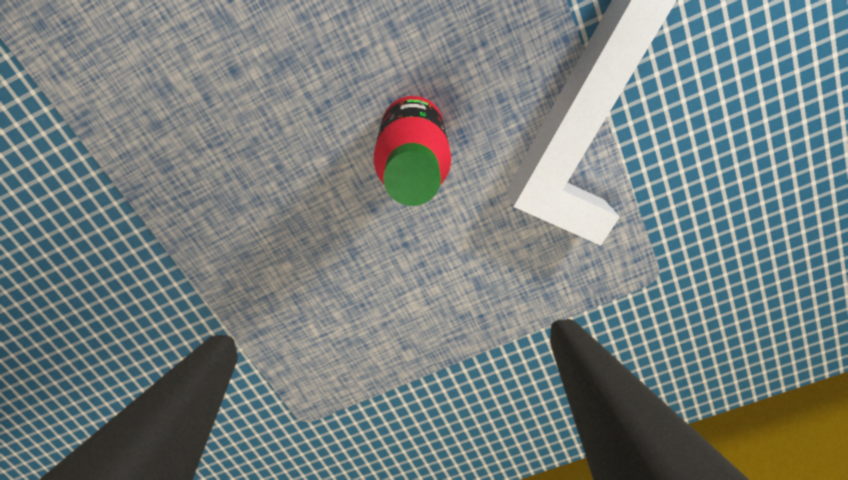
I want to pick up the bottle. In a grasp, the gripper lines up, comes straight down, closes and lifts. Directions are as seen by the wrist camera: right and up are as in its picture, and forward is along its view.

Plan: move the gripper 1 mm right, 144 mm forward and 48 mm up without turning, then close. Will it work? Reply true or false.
false

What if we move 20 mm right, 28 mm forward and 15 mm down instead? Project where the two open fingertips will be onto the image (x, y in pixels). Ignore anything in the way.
(326, 377) and (591, 365)
